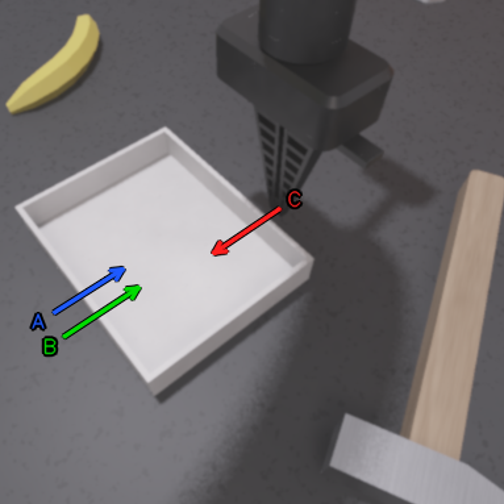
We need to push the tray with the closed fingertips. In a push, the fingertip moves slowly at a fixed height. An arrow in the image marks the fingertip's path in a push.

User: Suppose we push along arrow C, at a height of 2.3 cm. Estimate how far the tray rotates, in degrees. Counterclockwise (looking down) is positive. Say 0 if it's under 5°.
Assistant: -15
